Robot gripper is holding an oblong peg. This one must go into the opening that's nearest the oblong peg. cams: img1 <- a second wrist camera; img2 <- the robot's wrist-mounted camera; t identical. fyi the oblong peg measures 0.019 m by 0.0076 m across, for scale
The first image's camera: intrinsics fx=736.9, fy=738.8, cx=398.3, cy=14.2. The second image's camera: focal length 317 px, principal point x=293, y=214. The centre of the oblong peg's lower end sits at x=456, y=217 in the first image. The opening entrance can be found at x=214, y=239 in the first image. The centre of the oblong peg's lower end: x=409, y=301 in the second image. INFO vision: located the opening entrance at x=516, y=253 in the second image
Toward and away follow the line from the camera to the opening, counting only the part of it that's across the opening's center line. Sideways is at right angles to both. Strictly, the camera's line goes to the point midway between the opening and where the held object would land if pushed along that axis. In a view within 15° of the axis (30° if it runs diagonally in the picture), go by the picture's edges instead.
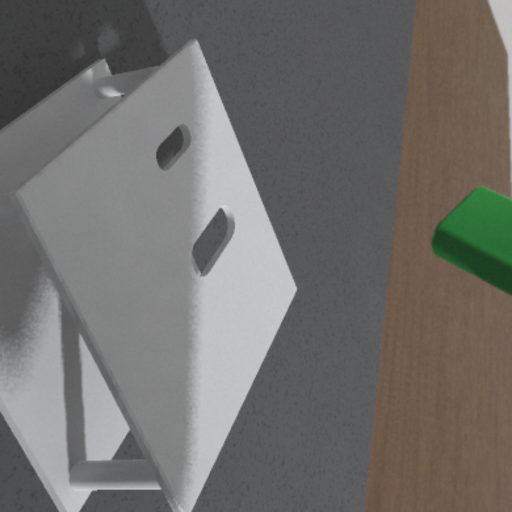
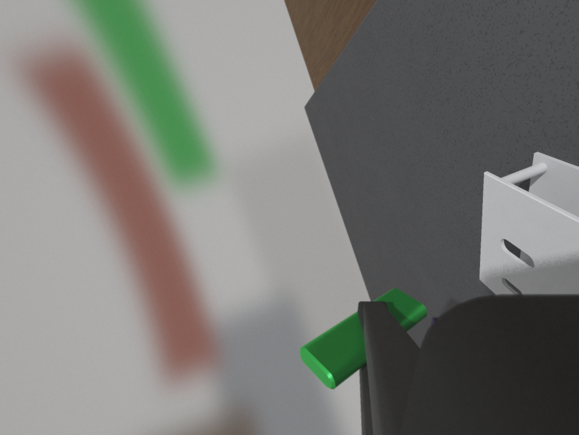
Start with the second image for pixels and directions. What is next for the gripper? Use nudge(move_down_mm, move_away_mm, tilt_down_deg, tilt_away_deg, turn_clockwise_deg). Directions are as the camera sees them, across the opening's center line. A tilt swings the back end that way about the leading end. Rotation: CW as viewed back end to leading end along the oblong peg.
nudge(-2.2, 1.5, -9, 30, 0)
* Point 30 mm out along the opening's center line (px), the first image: x=338, y=224
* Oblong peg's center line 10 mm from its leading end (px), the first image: x=500, y=239
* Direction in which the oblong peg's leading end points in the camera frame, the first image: [-0.80, -0.26, 0.54]
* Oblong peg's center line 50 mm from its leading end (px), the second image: x=328, y=358
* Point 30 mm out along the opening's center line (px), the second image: x=457, y=276
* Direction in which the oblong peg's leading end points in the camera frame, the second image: [0.79, -0.27, 0.55]
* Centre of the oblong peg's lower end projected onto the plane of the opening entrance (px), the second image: x=521, y=257
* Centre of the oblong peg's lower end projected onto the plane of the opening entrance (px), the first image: x=208, y=246
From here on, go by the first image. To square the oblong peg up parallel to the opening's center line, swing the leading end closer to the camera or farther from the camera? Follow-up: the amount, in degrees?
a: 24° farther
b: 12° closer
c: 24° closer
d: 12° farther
b
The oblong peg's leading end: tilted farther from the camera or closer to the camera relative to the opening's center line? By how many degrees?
Farther, 12°
